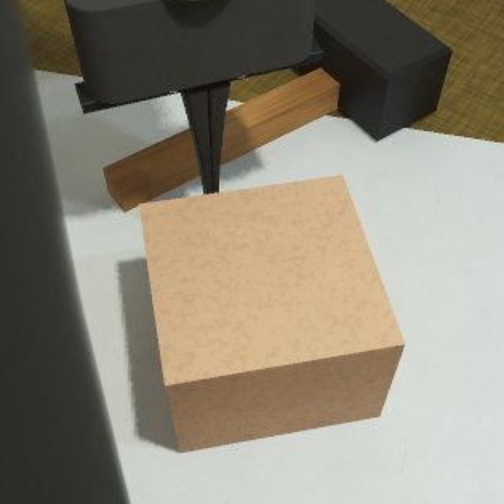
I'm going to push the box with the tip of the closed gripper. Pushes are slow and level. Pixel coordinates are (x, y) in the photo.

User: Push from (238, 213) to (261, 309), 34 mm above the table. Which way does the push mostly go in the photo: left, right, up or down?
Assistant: down

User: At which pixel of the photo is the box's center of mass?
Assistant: (262, 312)

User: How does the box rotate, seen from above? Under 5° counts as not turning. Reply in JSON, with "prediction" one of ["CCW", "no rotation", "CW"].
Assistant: {"prediction": "no rotation"}
